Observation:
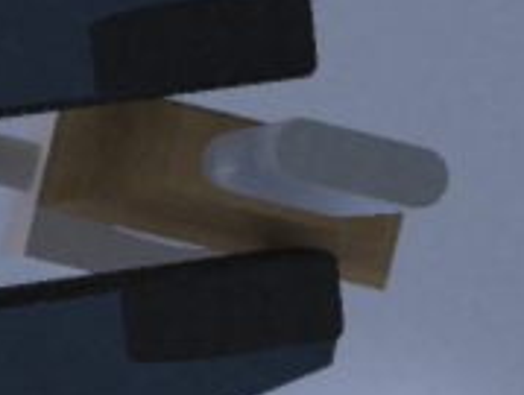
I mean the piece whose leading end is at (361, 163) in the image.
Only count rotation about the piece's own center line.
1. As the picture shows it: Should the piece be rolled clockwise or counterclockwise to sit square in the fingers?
Counterclockwise
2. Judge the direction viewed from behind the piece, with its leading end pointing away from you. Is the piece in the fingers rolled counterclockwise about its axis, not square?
Yes
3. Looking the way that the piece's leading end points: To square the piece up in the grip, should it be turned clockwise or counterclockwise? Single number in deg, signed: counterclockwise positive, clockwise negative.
-21
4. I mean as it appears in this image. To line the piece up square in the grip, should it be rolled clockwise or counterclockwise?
Counterclockwise
